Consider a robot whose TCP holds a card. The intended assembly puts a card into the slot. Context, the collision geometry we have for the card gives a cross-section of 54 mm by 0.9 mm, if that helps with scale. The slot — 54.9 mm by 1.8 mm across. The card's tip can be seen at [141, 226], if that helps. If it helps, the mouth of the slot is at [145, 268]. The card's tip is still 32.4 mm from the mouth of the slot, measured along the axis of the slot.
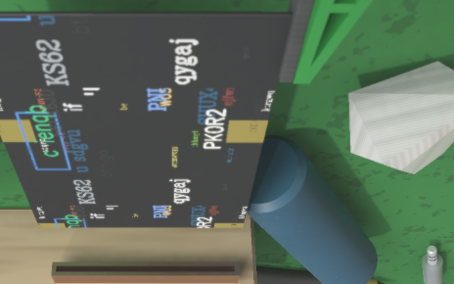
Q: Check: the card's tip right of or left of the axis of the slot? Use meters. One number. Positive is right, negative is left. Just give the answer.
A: 0.000

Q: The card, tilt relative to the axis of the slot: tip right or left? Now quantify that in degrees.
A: 0°

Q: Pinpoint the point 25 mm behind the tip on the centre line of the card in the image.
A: [137, 184]

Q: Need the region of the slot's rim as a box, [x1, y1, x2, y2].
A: [57, 265, 233, 271]

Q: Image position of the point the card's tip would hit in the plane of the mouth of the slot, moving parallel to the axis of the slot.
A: [145, 267]
